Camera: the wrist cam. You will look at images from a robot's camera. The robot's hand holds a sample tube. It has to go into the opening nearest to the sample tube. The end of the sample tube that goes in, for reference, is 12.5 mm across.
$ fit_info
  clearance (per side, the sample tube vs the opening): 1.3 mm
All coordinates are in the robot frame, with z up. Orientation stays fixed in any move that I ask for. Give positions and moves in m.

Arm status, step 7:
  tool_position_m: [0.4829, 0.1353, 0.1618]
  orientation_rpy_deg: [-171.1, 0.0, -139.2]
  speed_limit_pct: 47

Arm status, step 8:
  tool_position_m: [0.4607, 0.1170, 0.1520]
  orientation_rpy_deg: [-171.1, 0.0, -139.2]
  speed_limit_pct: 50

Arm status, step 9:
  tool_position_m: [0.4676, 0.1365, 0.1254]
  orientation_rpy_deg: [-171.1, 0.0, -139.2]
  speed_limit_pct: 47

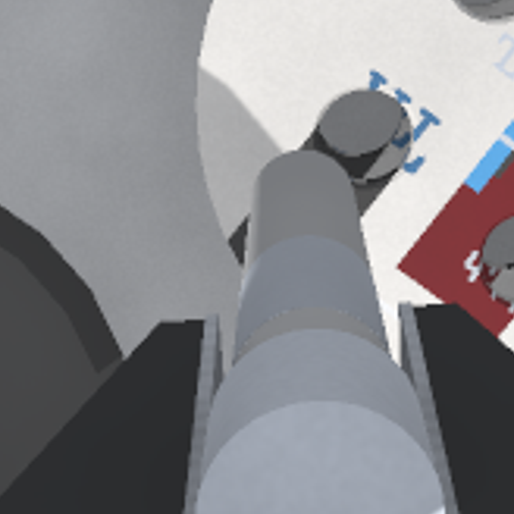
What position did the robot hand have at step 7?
[0.4829, 0.1353, 0.1618]

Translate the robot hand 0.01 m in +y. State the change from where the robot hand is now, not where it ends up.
[0.0000, 0.0100, 0.0000]

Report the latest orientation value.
[-171.1, 0.0, -139.2]
